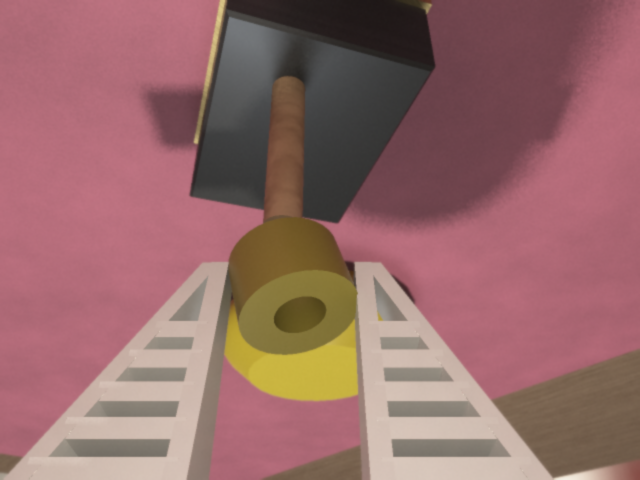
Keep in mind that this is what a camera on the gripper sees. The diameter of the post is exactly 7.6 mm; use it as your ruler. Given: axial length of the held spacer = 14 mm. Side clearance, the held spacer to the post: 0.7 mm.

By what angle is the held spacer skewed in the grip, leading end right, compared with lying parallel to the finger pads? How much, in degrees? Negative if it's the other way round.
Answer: -14

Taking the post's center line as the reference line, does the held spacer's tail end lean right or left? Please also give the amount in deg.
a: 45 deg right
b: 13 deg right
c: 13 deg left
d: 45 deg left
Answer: b

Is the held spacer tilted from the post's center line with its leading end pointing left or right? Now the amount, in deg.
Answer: 13 deg left

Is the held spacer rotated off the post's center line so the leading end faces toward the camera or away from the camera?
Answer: away

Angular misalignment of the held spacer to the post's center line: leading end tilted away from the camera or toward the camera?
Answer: away
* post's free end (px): [282, 226]
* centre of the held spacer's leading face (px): [283, 260]
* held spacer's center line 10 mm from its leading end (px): [295, 299]
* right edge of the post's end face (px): [302, 227]
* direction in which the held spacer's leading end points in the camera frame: [-0.25, -0.64, 0.72]
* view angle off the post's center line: 56 deg
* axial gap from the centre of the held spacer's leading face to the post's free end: 7.6 mm
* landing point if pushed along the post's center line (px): [285, 225]
